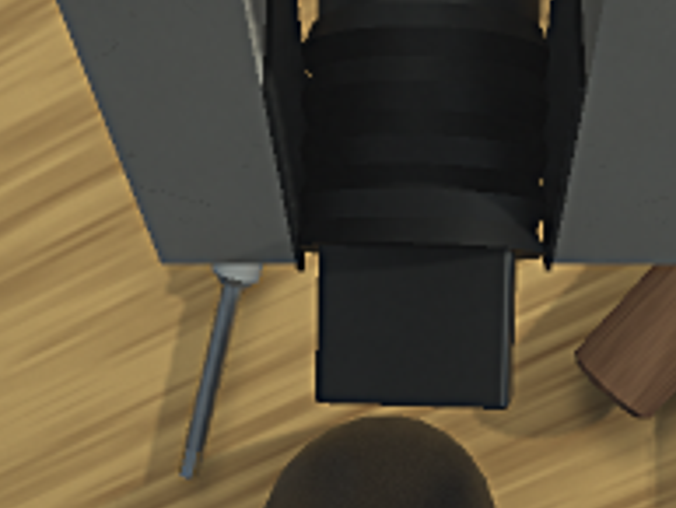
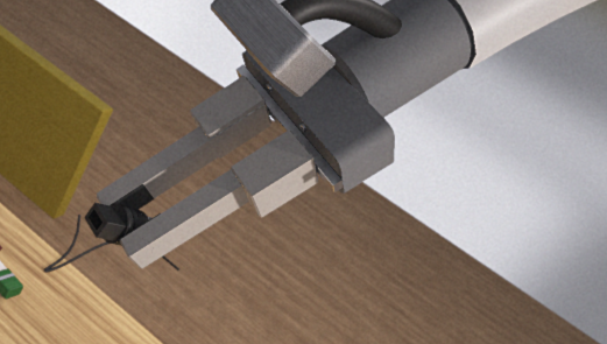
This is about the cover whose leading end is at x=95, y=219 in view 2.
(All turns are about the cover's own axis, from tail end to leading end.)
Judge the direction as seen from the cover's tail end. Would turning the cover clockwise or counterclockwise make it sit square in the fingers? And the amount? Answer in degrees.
Counterclockwise, 6°
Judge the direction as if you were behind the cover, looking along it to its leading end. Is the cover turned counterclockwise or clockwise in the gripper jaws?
Clockwise
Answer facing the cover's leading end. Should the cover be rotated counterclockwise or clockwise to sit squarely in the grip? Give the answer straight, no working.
Clockwise
